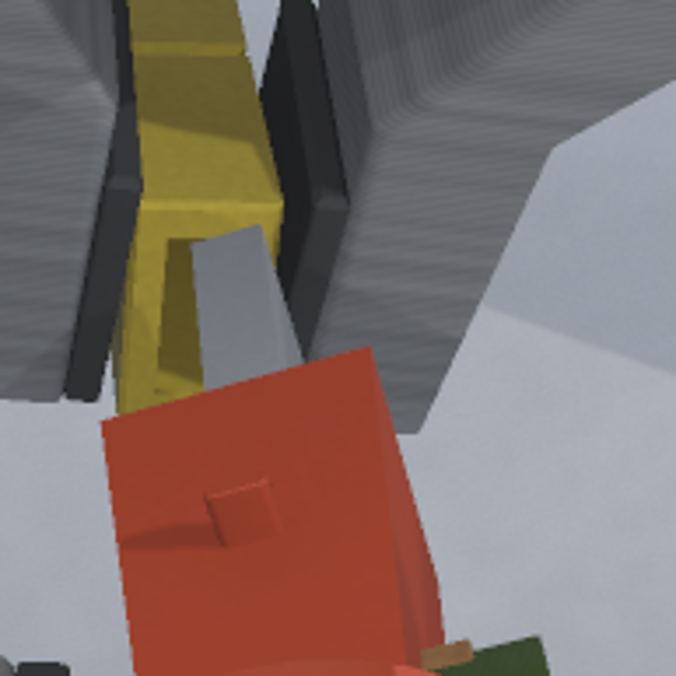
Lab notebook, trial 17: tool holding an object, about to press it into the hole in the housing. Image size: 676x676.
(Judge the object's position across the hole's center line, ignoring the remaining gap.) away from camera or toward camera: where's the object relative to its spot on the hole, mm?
toward camera, 2.6 mm
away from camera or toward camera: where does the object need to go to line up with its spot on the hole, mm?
away from camera, 2.6 mm
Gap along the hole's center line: 3.9 mm
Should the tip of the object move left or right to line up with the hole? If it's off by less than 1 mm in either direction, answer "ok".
Left
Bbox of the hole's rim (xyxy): [154, 237, 243, 394]
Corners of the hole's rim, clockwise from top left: (167, 237), (243, 239), (227, 394), (154, 393)
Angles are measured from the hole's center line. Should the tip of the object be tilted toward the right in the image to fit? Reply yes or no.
no
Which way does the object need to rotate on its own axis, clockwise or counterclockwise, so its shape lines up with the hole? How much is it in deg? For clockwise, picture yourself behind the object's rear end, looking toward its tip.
Clockwise, 21°
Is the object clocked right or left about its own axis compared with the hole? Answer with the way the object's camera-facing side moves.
Left
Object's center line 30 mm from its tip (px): (289, 628)
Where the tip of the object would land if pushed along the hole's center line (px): (242, 270)
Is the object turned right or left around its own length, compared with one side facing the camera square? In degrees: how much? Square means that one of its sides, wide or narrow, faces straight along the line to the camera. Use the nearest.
Left, 9°
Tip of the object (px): (249, 303)
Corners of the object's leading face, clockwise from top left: (193, 242), (259, 223), (302, 361), (239, 379)
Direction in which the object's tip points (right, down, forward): [0.02, -0.66, 0.76]
